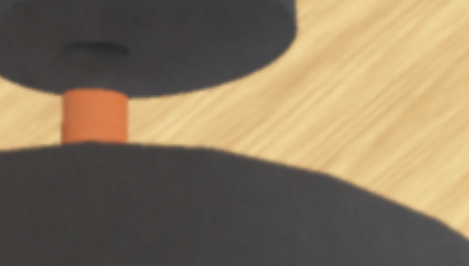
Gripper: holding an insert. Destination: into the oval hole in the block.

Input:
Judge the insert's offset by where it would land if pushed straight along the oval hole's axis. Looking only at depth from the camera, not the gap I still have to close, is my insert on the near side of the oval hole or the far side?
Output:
It's on the far side.
